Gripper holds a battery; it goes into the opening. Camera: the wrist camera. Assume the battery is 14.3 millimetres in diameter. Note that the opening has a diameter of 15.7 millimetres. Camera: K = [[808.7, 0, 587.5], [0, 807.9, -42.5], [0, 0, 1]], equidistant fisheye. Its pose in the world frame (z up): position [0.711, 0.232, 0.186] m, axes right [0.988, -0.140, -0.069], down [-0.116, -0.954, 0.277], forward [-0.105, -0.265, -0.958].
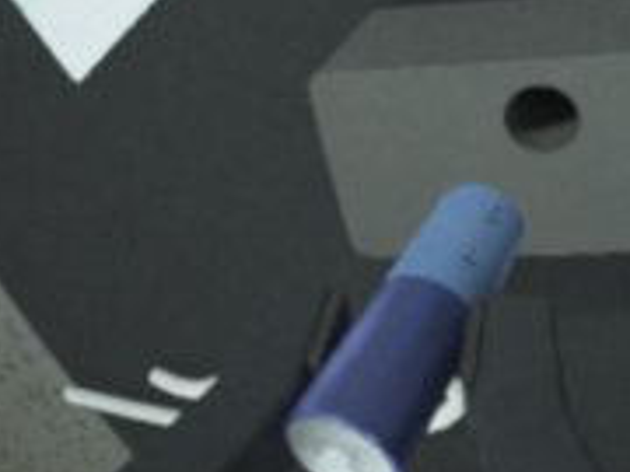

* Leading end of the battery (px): (481, 221)
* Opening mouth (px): (542, 119)
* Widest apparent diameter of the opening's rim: 77 px
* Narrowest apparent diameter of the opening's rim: 67 px
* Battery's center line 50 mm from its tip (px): (339, 458)
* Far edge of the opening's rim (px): (532, 151)
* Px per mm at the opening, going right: 4.9
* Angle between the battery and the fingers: 13°
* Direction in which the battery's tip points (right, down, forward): [0.21, -0.27, 0.94]
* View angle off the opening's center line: 29°
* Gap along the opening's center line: 42.0 mm
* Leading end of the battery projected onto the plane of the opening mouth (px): (520, 103)

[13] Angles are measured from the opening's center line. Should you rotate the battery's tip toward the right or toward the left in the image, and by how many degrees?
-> Toward the left, 8°

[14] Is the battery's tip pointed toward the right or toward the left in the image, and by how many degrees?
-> Toward the right, 8°

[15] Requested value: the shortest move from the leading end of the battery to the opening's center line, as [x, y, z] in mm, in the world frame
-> [3.8, -4.0, 0.0]

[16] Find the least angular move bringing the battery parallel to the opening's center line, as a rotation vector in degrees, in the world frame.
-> [1, 8, 0]

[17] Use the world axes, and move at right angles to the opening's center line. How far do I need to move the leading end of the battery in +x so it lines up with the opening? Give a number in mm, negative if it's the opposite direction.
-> 3.8

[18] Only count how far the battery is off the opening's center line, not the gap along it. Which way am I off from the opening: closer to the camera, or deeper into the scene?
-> Closer to the camera.
